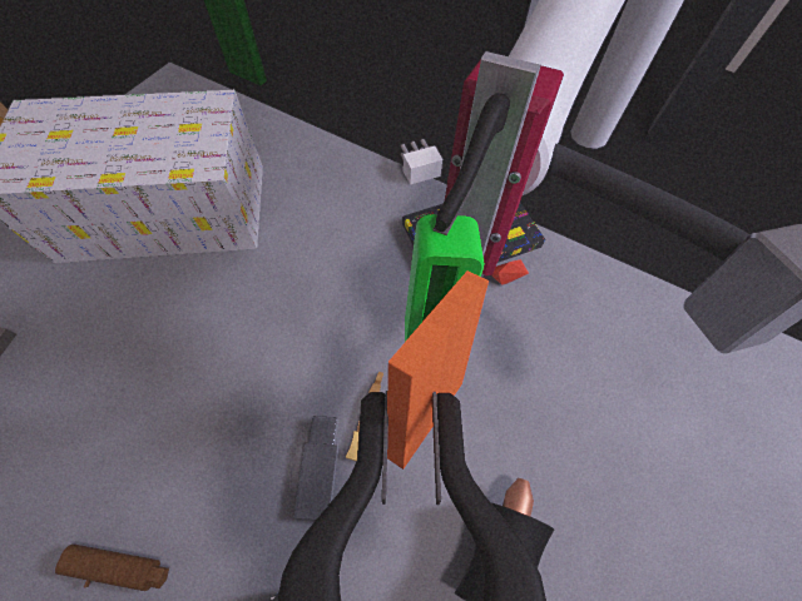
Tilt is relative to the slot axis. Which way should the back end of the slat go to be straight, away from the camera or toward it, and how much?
Away from the camera, 10.7 degrees.

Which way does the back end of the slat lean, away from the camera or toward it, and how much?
Toward the camera, 10.7 degrees.

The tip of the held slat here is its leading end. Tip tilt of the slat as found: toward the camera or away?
As found, the tip is tilted 10.7° away from the camera.

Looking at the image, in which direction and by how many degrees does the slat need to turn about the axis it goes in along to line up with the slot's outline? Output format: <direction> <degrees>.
clockwise 3.1

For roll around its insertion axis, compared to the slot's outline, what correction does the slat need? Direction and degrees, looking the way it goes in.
Clockwise 3.1°

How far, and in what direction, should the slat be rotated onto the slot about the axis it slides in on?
3.1 degrees clockwise

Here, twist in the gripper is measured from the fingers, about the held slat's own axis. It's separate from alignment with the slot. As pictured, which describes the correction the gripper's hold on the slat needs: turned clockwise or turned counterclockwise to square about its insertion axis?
It needs to be turned counterclockwise.

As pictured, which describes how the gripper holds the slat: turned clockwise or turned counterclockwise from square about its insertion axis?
It's held turned clockwise from square.

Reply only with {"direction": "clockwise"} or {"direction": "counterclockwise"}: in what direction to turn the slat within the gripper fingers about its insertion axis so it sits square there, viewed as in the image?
{"direction": "counterclockwise"}

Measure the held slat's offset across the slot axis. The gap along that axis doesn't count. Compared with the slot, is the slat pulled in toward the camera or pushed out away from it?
Pulled in

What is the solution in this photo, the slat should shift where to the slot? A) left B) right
A

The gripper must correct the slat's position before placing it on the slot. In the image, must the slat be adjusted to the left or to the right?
To the left

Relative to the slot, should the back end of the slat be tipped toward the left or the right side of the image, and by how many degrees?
Toward the right side, 33.0 degrees
